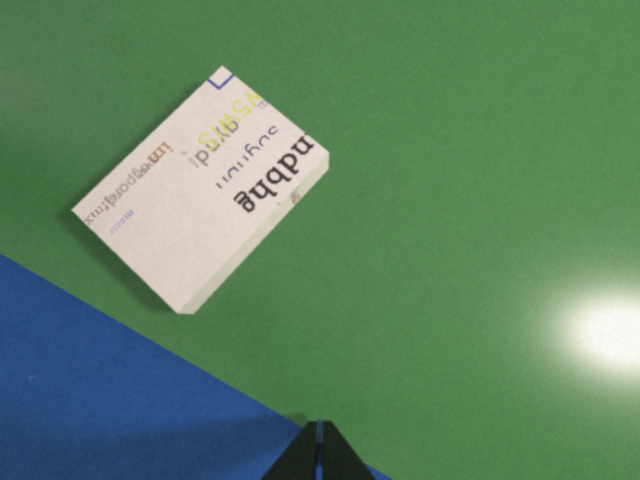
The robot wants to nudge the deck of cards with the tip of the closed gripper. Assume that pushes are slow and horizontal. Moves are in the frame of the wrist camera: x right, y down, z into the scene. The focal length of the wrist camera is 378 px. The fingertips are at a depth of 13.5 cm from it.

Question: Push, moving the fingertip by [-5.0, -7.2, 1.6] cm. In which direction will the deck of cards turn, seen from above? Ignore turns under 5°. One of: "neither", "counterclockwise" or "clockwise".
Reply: clockwise

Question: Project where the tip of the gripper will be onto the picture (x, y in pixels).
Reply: [195, 228]

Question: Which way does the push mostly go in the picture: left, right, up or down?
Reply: up

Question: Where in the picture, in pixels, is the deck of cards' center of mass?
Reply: [208, 188]

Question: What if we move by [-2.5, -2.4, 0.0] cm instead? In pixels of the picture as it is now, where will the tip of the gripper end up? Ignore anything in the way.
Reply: [250, 362]

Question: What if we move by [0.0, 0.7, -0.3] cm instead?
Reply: [320, 455]
